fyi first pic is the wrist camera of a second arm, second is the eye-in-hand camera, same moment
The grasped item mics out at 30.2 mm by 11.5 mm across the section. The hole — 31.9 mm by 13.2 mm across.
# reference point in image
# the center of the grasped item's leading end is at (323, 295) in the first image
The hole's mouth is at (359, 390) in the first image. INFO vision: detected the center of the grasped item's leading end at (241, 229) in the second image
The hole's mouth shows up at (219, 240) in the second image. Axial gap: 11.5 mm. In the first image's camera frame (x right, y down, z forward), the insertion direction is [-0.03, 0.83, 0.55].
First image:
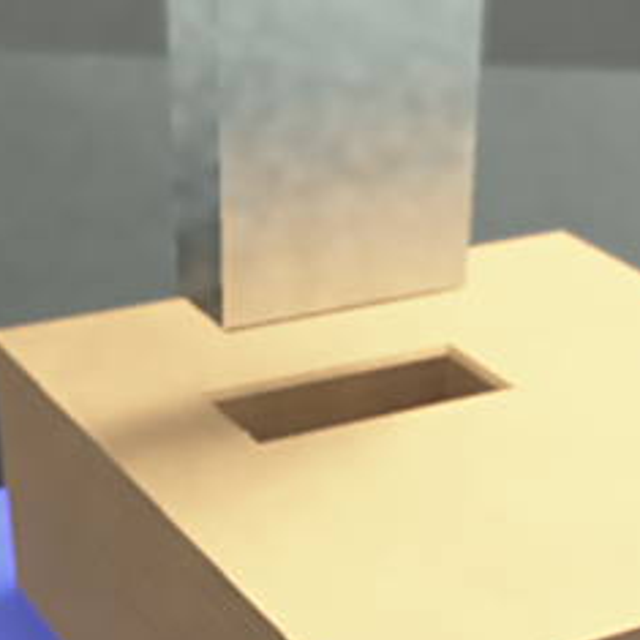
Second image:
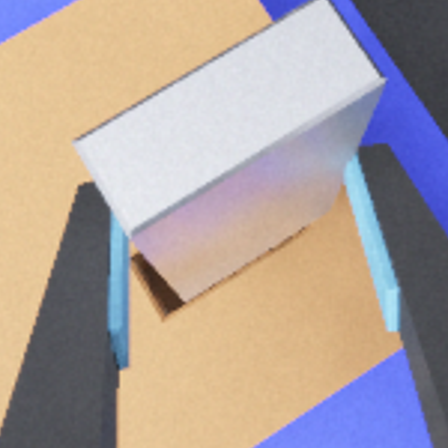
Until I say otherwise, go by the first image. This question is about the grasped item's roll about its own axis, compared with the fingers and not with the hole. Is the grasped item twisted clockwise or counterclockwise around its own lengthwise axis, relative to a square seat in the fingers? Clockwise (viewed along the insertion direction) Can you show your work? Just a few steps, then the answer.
Across its bottom, its midline runs from (205, 316) to (434, 275)
Square in the fingers, that would run from (193, 296) to (452, 294)
So it's rolled about 24° counterclockwise
Final answer: counterclockwise
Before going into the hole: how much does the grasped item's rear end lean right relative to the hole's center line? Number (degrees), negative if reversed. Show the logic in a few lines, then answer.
Bottom at (323, 295)
20 mm back along its center line: (326, 113)
If it were straight, that would be at (326, 113)
The difference has a component of 0.1 px right
At about 9.51 px/mm, that's 0.1 / 9.51 = 0.0 mm
Its rear end leans asin(0.0 / 20) = 0° that way
Final answer: 0
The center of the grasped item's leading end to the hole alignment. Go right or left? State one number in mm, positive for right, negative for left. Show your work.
Bottom at (323, 295), hole at (359, 390)
Gap along the axis ≈ 11.5 mm
Pushed straight in, it lands at (322, 390)
Its miss has a component of 36.9 px left
Scale that way ≈ 8.68 px/mm
Offset = 36.9 / 8.68 = 4.3 mm
Final answer: 4.3
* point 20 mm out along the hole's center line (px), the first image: (363, 220)
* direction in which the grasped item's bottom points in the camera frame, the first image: [-0.03, 0.83, 0.55]
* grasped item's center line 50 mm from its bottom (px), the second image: (236, 174)
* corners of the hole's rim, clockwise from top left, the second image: (129, 256), (272, 168), (309, 225), (165, 316)
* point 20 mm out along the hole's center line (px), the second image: (216, 225)
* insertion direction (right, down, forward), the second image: [-0.01, 0.28, 0.96]
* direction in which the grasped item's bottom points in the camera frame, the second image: [-0.01, 0.28, 0.96]
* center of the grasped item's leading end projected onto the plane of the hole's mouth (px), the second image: (242, 238)
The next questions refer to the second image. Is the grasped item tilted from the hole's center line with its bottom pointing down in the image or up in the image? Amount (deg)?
0 degrees
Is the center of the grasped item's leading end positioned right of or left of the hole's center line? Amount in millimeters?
right, 4.2 mm
